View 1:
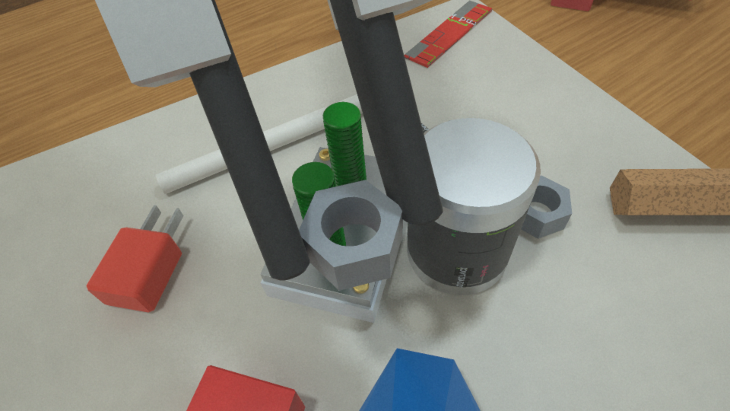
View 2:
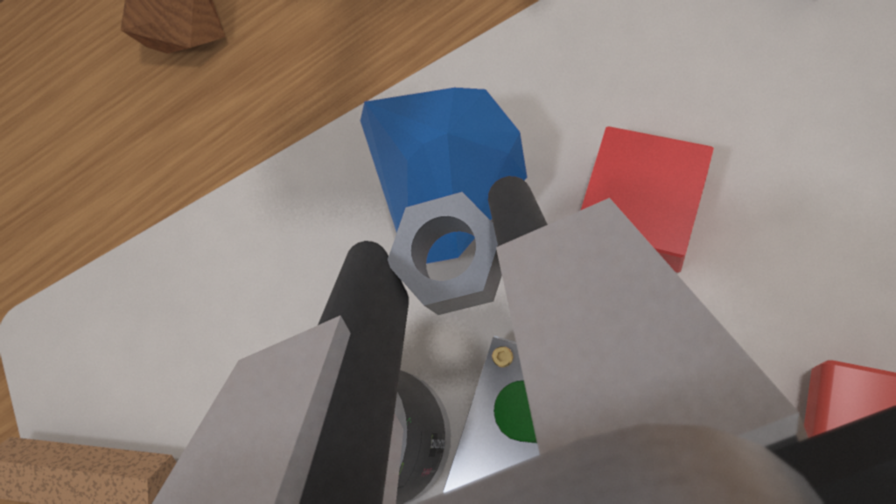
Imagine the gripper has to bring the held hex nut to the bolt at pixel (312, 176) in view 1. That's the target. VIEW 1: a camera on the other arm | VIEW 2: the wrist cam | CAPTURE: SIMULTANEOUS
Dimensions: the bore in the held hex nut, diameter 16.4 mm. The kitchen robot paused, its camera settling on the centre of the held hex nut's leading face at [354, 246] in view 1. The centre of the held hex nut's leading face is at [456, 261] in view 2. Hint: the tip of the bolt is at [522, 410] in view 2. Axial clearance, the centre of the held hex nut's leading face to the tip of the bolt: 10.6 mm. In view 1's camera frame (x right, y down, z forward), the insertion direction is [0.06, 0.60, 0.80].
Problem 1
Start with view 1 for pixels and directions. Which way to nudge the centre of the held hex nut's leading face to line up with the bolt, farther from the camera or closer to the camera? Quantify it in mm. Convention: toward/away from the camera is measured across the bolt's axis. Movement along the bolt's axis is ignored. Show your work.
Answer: Leading end at [354, 246], bolt at [312, 176]
Gap along the axis ≈ 10.6 mm
Pushed straight on, it lands at [357, 264]
Its miss has a component of 94.3 px closer to the camera
Scale that way ≈ 2.4 px/mm
Offset = 94.3 / 2.4 = 39.3 mm
=> farther, 39.3 mm
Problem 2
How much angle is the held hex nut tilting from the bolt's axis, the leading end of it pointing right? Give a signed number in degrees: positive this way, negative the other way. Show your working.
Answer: Leading end at [354, 246]
10 mm back along its center line: [351, 228]
If it were straight, that would be at [351, 228]
The difference has a component of 0.0 px right
At about 3.59 px/mm, that's 0.0 / 3.59 = 0.0 mm
Its rear end leans asin(0.0 / 10) = 0° that way
=> 0
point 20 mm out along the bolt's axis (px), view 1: [303, 137]
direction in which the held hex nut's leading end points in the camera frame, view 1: [0.06, 0.60, 0.80]
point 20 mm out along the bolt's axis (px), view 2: [509, 405]
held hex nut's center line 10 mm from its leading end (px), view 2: [446, 251]
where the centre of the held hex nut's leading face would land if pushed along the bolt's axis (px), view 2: [465, 271]
